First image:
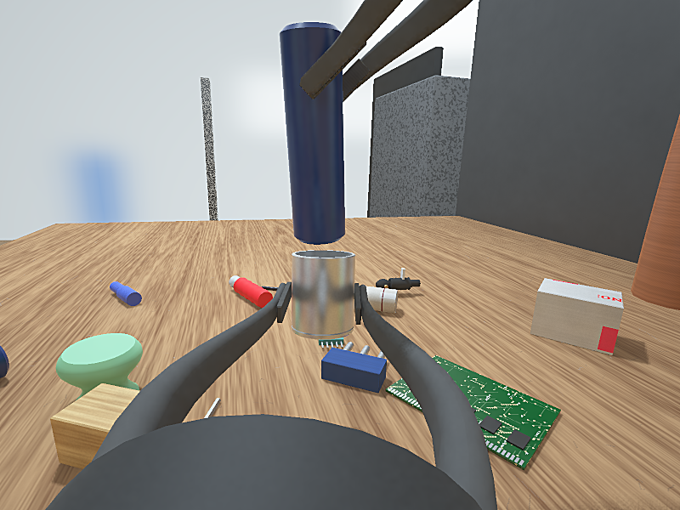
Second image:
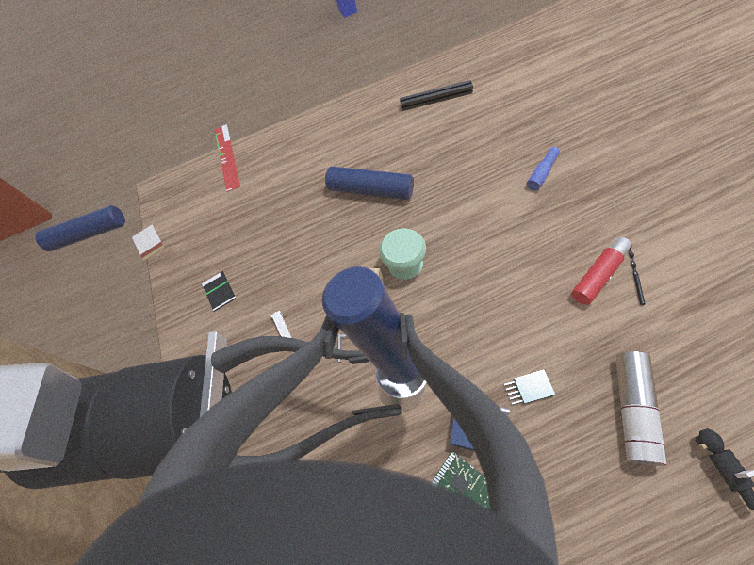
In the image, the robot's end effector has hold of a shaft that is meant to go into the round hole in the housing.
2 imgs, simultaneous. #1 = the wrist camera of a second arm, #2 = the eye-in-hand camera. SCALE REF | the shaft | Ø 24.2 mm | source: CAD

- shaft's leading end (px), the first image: (319, 237)
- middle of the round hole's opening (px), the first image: (323, 253)
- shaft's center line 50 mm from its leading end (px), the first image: (314, 125)
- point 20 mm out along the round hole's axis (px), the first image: (324, 211)
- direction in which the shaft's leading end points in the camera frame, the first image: [0.02, 0.93, 0.36]
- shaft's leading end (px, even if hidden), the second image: (401, 363)
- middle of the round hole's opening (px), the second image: (401, 371)
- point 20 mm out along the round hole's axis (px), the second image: (402, 359)
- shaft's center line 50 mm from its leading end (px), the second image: (376, 328)
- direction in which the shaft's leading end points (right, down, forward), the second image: [0.28, 0.48, 0.83]
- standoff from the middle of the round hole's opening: 7.6 mm
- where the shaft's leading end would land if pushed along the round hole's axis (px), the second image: (401, 367)
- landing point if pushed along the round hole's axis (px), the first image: (319, 253)
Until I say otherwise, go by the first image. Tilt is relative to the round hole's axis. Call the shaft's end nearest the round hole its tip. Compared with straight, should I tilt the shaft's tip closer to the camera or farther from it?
Closer to the camera.
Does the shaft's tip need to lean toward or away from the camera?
It needs to lean toward the camera.
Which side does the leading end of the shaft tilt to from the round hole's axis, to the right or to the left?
right
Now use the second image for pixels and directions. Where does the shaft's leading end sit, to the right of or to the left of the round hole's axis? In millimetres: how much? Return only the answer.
left, 0.2 mm
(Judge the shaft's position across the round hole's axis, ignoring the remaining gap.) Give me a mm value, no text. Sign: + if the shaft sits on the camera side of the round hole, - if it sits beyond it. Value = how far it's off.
-2.0
